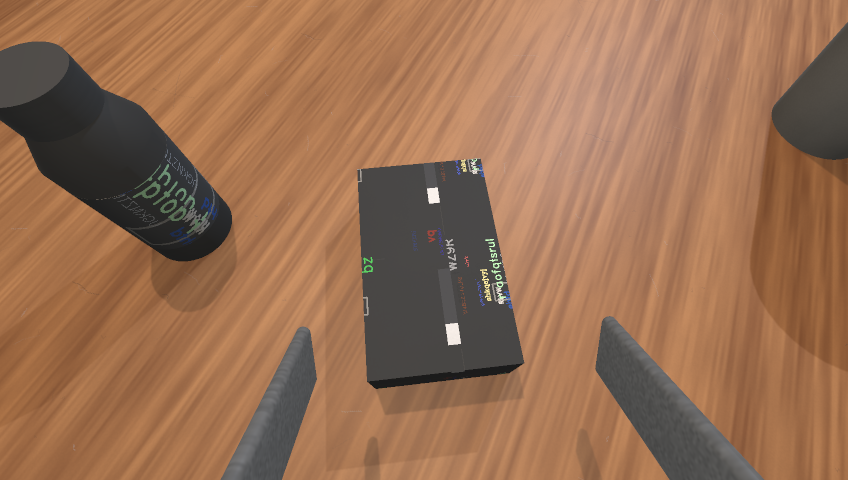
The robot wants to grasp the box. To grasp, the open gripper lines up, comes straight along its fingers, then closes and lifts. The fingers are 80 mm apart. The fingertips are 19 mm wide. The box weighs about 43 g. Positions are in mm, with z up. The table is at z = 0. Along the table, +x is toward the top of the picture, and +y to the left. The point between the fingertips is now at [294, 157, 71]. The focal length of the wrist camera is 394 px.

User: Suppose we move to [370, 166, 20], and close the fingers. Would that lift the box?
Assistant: Yes.

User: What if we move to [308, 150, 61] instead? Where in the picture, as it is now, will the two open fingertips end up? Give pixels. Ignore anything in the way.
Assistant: [350, 315] and [598, 306]

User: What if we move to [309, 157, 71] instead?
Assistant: [321, 301] and [586, 292]

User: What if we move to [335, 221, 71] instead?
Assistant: [134, 224] and [380, 217]

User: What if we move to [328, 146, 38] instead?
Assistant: [374, 279] and [576, 273]

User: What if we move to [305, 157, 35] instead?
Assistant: [341, 340] and [553, 333]

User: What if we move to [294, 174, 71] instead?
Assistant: [255, 353] and [538, 343]
